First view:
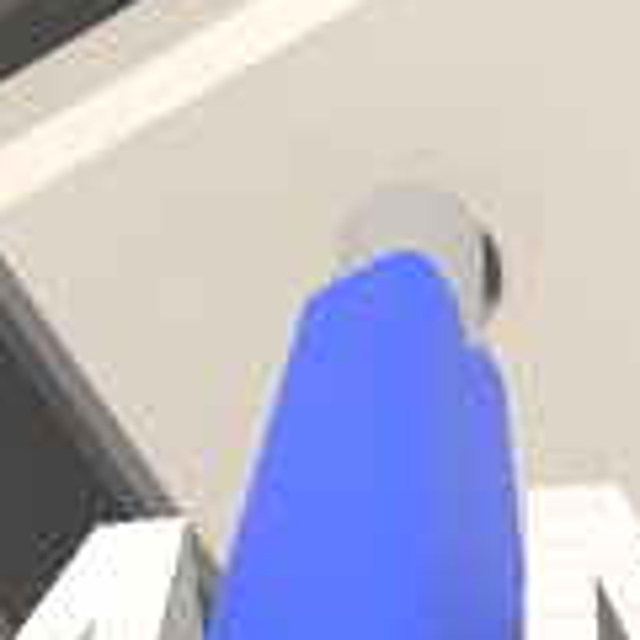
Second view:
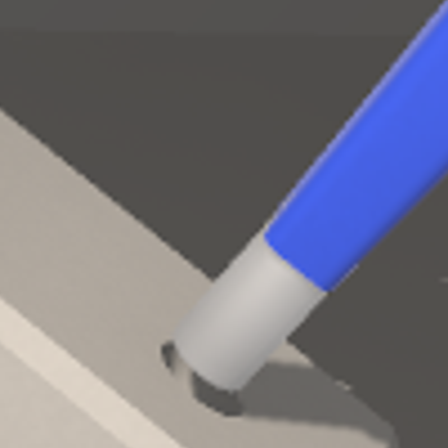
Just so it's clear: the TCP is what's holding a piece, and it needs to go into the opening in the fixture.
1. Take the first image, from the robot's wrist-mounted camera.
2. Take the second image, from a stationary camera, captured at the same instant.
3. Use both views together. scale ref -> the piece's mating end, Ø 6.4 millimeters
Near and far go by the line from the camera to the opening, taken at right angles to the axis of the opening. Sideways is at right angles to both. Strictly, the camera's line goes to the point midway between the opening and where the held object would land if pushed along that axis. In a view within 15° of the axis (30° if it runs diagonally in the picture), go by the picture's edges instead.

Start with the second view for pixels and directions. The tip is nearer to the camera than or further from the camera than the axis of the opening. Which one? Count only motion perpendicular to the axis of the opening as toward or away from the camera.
nearer
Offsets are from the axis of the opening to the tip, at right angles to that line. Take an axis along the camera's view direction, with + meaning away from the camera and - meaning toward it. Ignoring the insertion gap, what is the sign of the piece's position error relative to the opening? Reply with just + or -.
-
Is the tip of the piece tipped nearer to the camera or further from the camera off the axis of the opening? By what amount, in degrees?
0°
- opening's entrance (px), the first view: x=419, y=281
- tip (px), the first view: x=411, y=249
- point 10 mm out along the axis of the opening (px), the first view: x=413, y=371
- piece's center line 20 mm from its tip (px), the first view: x=396, y=438
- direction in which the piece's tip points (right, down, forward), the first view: [0.01, -0.49, 0.87]
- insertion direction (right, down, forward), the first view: [0.01, -0.49, 0.87]
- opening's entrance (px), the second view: x=202, y=378
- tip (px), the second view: x=206, y=360
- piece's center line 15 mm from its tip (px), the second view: x=332, y=217
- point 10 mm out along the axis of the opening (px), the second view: x=286, y=285
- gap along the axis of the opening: 2.2 mm
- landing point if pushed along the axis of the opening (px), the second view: x=187, y=381
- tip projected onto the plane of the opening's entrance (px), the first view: x=413, y=231
